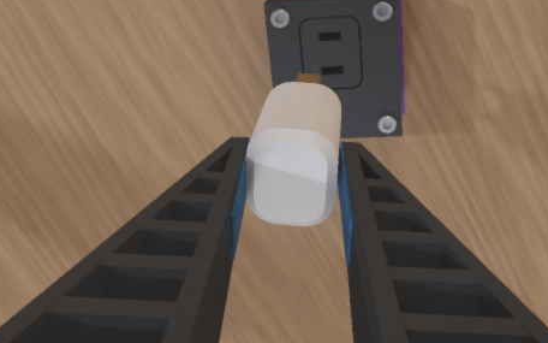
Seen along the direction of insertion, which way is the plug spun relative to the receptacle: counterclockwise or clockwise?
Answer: It's spun clockwise.
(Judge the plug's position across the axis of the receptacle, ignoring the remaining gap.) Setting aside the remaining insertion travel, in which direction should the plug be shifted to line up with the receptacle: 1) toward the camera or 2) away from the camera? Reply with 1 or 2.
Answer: 1
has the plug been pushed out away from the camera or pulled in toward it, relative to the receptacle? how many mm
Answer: pushed out away from the camera, 1.0 mm
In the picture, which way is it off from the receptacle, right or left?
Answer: left
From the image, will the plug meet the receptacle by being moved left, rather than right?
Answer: No
